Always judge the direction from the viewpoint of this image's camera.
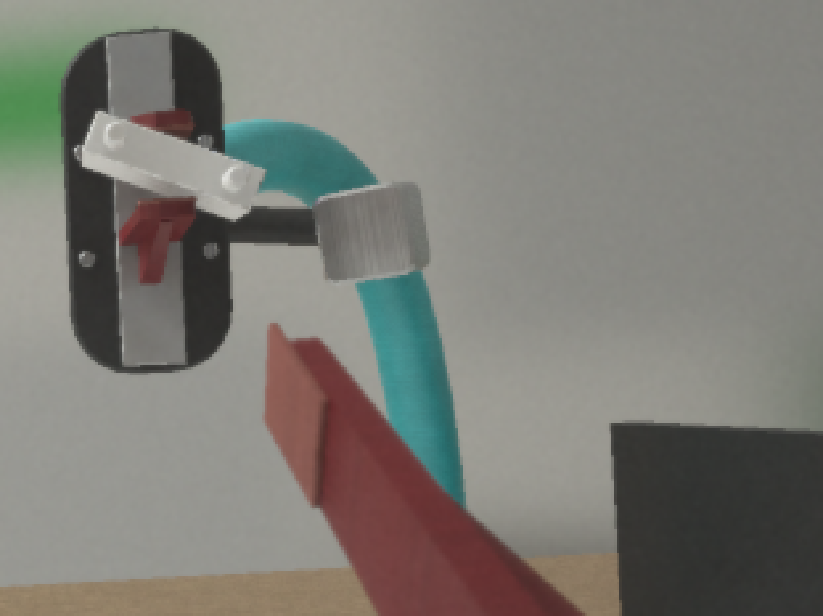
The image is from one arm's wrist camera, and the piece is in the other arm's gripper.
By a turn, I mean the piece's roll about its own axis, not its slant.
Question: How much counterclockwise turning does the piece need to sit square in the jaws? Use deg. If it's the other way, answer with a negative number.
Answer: +24.6
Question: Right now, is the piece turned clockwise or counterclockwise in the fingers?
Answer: clockwise
